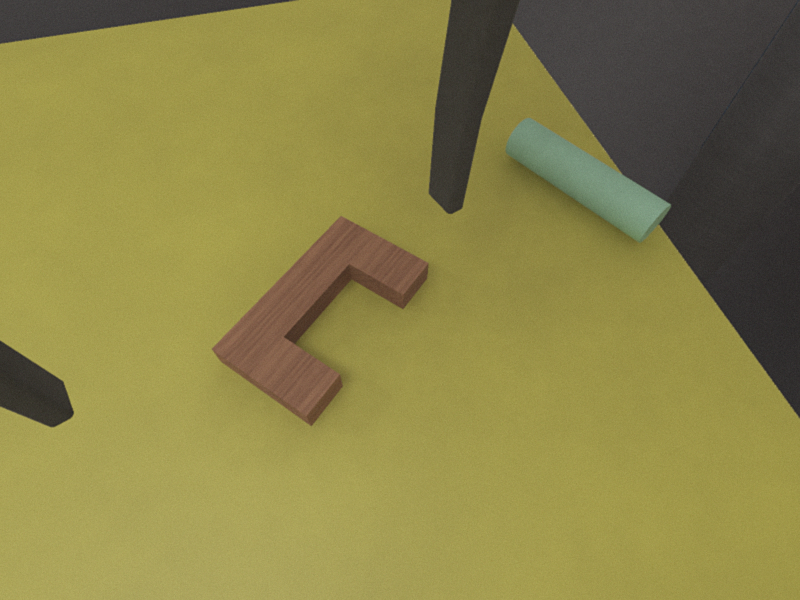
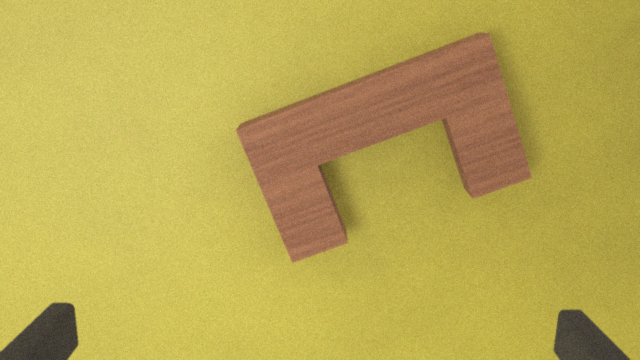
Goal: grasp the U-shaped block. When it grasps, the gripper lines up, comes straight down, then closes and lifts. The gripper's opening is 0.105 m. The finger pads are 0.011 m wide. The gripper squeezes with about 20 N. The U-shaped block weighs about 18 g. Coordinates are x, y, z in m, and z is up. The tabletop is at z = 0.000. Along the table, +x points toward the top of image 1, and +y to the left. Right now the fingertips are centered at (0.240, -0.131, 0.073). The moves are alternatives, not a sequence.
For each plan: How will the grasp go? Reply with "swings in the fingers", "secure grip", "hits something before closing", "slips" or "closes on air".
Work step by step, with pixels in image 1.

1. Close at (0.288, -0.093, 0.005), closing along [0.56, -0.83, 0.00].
Open fingertips: (115, 342) and (342, 227)
Their height above the table: 0.005 m
Way in: a finger hits the U-shaped block at (346, 224).
Answer: hits something before closing

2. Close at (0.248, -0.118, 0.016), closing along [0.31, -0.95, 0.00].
Open fingertips: (125, 395) and (410, 314)
Their height above the table: 0.016 m
Way in: clear.
Between the pads: nothing. They close 0.005 m short of it.
Answer: closes on air

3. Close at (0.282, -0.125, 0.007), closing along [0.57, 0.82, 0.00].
Open fingertips: (219, 234) and (412, 355)
Their height above the table: 0.007 m
Way in: clear.
The fingers overlap it by 0.005 m from their tips.
Width at the pads: 0.018 m
Once gripped, the pads press on it head-on.
Weight: about 18 g
Center of mass: (319, 306), 0.010 m horizontally from the middle of where it's gripped
The pads can hold that.
Answer: secure grip
